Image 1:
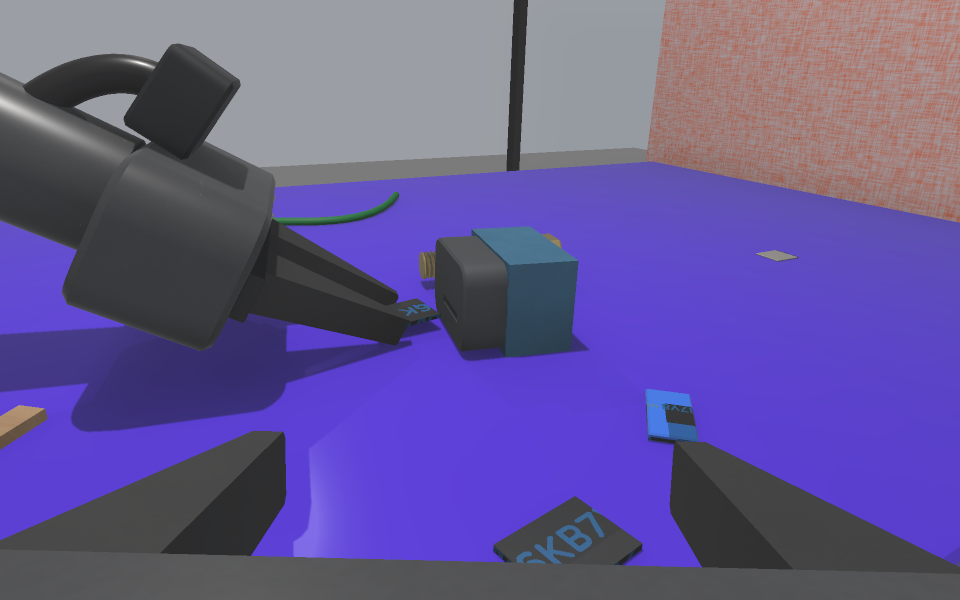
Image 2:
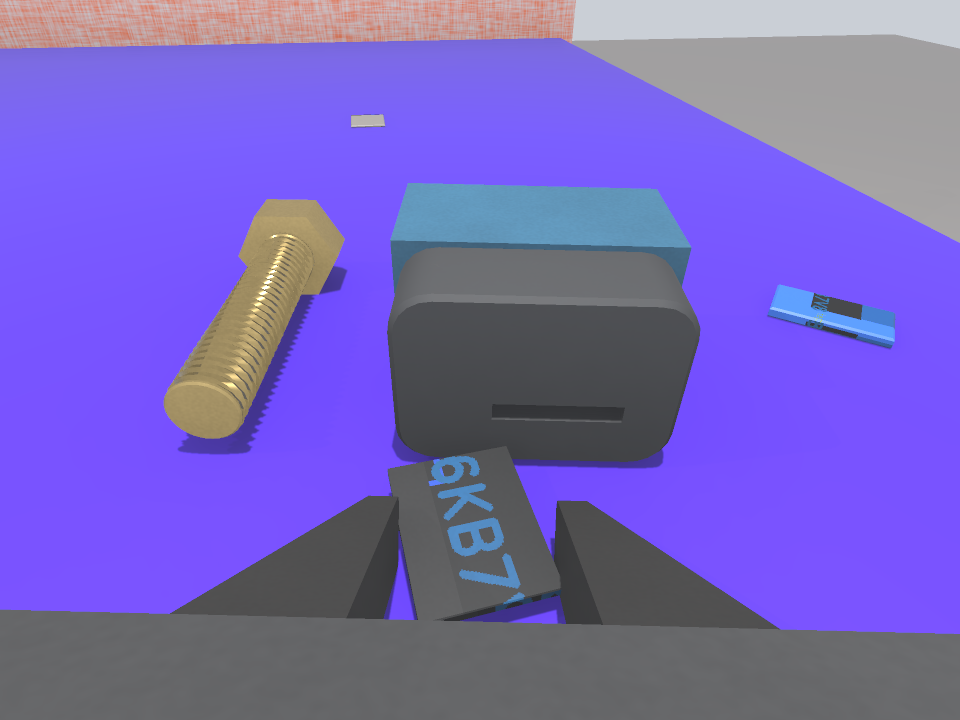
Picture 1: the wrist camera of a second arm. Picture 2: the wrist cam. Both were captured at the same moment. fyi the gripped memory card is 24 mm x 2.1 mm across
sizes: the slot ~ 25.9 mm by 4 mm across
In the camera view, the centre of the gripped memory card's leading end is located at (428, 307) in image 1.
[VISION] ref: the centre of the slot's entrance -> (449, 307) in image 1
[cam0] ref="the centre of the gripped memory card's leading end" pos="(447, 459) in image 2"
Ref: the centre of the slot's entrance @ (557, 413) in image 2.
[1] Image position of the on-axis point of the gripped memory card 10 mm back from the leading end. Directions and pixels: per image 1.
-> (410, 312)
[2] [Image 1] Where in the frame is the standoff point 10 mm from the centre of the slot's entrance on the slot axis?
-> (428, 309)
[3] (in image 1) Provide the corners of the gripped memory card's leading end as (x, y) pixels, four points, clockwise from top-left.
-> (417, 298), (440, 313), (440, 317), (417, 301)
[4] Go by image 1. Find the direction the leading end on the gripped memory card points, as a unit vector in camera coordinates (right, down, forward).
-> [0.84, -0.22, 0.50]
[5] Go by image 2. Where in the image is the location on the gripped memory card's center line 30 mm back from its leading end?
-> (490, 597)
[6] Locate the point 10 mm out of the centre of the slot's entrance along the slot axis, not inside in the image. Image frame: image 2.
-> (562, 449)
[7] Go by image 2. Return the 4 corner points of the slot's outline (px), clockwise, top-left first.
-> (492, 404), (625, 407), (621, 422), (491, 419)
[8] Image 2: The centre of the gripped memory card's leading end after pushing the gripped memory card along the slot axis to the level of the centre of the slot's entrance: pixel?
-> (449, 440)
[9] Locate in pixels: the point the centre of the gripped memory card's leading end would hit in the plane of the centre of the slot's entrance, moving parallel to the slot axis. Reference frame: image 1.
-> (439, 306)
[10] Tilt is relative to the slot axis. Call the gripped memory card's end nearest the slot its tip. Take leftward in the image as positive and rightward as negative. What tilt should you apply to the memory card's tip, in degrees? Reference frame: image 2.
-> -16.3°
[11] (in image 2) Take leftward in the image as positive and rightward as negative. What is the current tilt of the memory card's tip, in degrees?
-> 16.3°
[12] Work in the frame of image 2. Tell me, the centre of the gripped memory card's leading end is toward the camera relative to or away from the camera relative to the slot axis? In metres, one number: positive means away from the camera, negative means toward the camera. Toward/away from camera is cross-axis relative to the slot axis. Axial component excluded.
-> 0.0069
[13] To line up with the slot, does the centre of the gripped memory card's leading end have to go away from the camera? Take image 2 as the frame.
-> no
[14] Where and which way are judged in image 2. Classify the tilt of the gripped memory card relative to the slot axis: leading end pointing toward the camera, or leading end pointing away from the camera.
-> toward
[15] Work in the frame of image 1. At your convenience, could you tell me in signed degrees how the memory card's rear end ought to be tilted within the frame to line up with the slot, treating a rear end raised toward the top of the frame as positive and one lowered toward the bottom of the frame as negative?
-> +8.9°
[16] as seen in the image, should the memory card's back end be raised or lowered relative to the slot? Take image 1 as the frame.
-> it should be raised.
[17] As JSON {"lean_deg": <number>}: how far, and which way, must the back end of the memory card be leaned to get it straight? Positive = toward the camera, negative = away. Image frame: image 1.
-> {"lean_deg": -14.3}
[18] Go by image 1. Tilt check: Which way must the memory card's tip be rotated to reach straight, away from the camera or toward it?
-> The tip must be rotated 14.3° toward the camera.
